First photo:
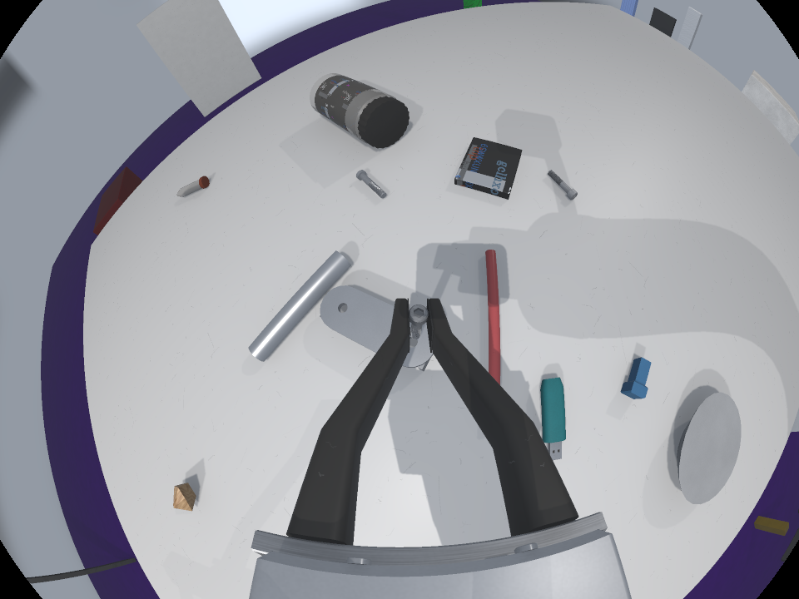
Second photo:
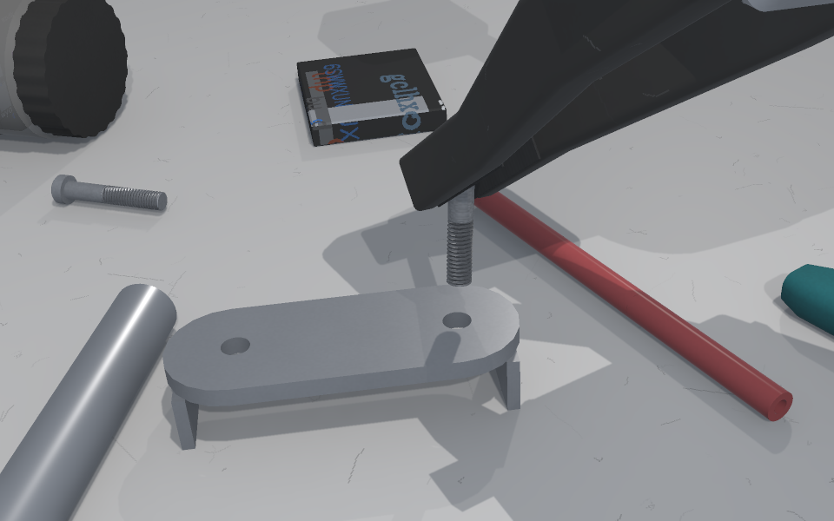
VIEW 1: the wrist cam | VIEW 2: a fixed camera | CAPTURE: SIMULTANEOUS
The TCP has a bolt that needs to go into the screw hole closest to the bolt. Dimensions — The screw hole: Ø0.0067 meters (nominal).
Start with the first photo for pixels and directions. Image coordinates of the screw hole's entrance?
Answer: (412, 341)
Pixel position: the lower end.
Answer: (415, 334)
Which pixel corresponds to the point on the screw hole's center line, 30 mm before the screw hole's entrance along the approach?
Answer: (405, 330)
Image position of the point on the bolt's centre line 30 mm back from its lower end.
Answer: (418, 314)
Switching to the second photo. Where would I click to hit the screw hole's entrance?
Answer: (456, 320)
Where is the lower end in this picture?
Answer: (459, 282)
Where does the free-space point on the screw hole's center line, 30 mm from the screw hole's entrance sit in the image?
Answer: (451, 207)
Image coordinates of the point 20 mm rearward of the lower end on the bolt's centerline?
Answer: (461, 199)
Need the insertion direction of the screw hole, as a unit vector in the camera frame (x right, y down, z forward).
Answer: [0.06, 0.84, 0.54]
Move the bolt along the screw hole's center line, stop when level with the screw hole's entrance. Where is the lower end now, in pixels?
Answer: (460, 311)
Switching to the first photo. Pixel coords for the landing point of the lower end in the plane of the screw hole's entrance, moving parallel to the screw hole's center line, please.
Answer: (416, 337)
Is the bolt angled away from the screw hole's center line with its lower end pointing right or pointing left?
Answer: left
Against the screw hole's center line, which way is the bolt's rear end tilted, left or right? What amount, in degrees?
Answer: right, 9°
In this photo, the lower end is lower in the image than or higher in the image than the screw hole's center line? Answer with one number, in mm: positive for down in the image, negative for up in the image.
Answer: -2.6
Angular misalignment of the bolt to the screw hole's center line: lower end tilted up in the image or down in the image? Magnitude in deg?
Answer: down, 7°
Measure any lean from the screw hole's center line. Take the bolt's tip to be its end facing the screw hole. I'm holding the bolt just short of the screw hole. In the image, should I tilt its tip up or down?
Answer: Up
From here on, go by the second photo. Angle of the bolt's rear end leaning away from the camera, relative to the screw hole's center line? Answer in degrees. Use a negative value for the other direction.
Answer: 11
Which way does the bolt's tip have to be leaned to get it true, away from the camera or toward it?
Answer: Away
